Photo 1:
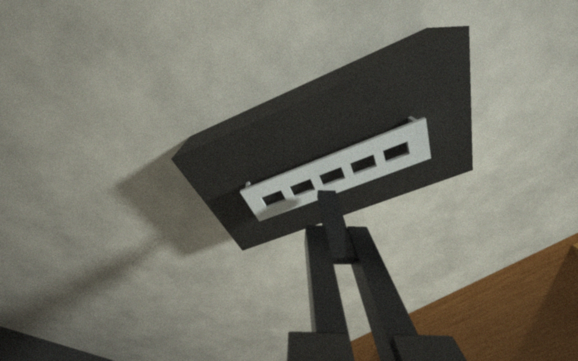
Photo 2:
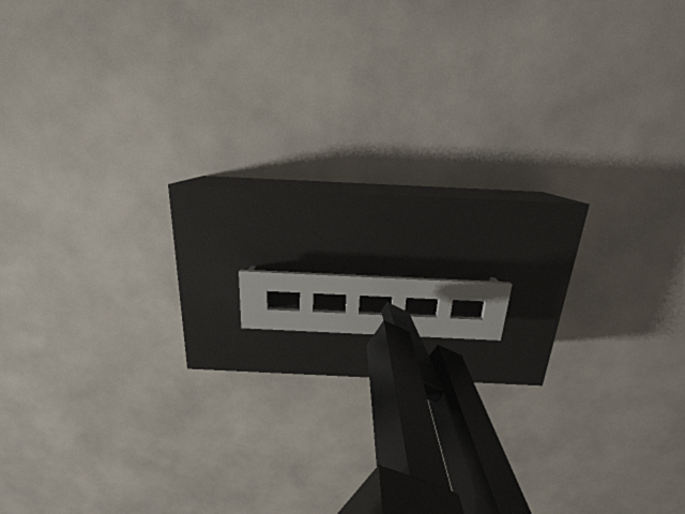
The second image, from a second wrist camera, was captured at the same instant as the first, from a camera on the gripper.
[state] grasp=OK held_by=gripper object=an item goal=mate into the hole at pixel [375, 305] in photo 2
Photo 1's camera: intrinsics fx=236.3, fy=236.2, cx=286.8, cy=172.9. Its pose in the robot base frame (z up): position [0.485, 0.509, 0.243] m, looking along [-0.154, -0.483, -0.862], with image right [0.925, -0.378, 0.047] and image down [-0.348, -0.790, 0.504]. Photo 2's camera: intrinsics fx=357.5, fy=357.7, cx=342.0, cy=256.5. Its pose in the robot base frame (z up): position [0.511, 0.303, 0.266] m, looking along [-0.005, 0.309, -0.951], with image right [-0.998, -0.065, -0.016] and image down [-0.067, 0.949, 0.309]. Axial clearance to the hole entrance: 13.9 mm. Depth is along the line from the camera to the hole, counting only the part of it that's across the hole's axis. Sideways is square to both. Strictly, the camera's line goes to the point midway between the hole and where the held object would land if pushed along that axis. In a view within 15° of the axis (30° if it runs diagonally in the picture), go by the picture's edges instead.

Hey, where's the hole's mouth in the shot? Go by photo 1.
(332, 176)
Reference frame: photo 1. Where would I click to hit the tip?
(326, 193)
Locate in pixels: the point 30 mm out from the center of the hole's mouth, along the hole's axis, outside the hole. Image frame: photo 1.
(340, 197)
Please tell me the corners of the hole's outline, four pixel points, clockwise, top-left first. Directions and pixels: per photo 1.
(318, 175), (341, 166), (345, 178), (323, 186)
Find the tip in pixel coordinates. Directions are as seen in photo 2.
(394, 311)
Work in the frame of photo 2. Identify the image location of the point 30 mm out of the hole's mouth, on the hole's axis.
(379, 331)
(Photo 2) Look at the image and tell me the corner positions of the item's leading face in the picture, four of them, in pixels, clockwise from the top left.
(387, 302), (407, 312), (402, 320), (381, 310)
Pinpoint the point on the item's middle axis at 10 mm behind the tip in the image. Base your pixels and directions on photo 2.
(398, 320)
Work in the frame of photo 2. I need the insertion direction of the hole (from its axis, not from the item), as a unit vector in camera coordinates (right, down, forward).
[0.02, -0.31, 0.95]
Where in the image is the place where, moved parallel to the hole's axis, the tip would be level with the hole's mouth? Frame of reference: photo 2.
(391, 300)
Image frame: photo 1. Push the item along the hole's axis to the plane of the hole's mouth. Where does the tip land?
(323, 184)
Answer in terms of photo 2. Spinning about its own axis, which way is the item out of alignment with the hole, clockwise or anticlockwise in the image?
It's out clockwise.
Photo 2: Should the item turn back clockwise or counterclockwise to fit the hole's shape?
counterclockwise
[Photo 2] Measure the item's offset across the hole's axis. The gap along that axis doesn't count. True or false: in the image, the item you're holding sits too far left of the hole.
False
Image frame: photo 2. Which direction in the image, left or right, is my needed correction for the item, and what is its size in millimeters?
Left, 10.1 mm
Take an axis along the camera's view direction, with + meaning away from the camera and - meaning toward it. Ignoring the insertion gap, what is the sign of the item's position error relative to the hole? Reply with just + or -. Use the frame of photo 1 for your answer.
+
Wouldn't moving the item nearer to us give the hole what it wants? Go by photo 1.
Yes
